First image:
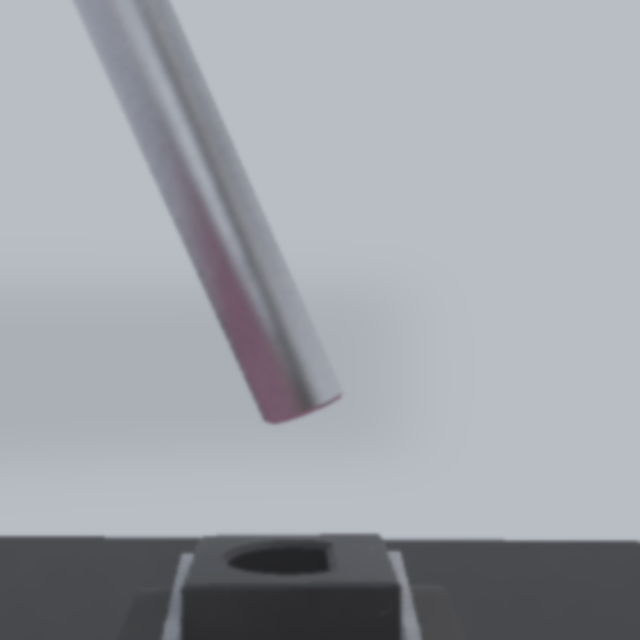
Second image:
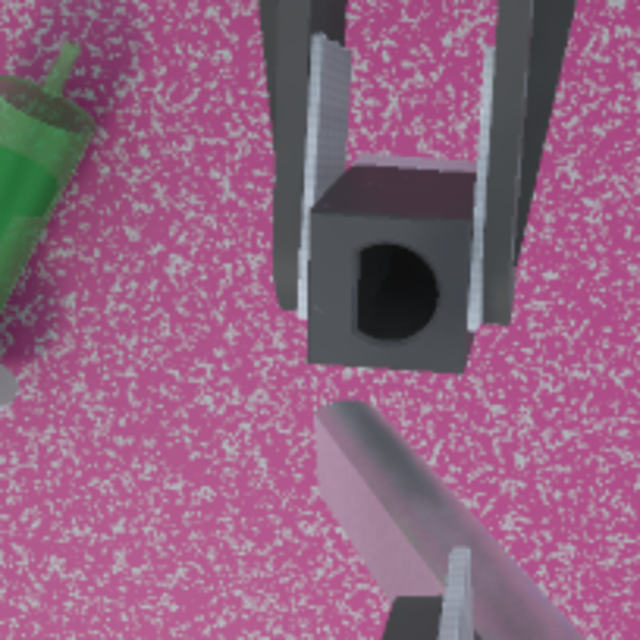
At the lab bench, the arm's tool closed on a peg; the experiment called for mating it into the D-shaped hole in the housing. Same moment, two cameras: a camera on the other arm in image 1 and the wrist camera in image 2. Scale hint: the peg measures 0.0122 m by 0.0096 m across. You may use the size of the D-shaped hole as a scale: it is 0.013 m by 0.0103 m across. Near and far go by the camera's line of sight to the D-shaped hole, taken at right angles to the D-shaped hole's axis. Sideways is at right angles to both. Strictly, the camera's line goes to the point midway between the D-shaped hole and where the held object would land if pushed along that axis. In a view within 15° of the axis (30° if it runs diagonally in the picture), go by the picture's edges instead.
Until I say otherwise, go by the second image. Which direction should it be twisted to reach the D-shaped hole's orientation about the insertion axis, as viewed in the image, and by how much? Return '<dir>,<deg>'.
clockwise,4.5

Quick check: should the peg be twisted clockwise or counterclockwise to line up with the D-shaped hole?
clockwise

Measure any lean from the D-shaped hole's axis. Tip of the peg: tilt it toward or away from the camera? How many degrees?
Toward, 13.6°

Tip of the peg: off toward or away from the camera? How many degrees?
Away, 13.6°

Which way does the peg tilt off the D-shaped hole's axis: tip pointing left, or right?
left

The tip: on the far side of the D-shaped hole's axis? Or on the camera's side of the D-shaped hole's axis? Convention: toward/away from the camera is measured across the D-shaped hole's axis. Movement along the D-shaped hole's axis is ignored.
far side

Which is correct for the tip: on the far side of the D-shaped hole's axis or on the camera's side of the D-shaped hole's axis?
far side
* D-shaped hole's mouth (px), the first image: [290, 556]
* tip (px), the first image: [312, 403]
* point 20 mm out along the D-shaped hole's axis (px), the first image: [289, 362]
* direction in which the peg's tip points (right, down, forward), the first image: [0.40, 0.91, 0.13]
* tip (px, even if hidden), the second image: [343, 447]
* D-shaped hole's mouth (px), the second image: [387, 294]
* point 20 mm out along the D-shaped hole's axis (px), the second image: [361, 342]
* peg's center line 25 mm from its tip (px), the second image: [400, 521]
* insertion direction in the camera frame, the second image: [0.02, -0.27, 0.96]
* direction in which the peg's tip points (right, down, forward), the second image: [-0.38, -0.21, 0.90]
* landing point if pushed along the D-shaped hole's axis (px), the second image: [363, 405]
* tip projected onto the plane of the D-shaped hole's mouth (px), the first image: [313, 523]

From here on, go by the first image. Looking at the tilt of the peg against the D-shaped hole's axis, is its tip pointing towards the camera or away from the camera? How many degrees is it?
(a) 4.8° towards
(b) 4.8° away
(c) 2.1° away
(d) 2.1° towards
b
